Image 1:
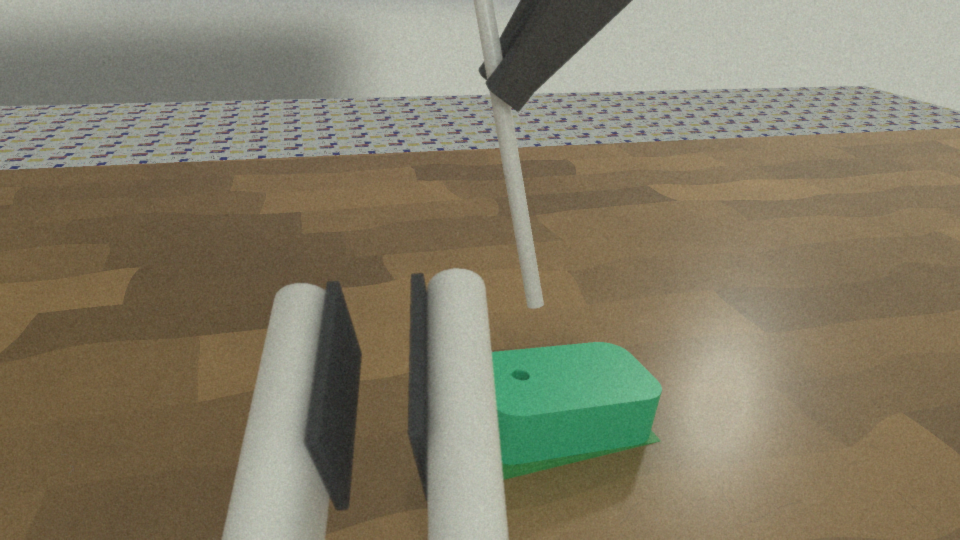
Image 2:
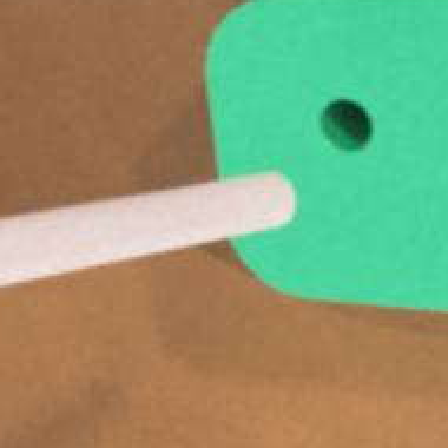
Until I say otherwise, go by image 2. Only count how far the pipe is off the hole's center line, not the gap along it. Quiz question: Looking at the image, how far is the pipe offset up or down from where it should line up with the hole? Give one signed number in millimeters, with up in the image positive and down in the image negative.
+1 mm

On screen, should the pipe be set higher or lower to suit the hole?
lower

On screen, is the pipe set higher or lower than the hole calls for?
higher

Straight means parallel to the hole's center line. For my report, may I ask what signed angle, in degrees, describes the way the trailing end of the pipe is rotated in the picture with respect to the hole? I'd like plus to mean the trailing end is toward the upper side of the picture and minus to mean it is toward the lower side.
+9°

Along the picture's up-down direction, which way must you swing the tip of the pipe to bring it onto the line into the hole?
Upward

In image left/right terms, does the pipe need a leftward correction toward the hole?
Yes

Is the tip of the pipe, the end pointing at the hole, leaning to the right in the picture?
Yes

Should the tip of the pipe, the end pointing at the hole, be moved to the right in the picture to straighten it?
No

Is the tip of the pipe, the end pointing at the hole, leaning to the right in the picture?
Yes
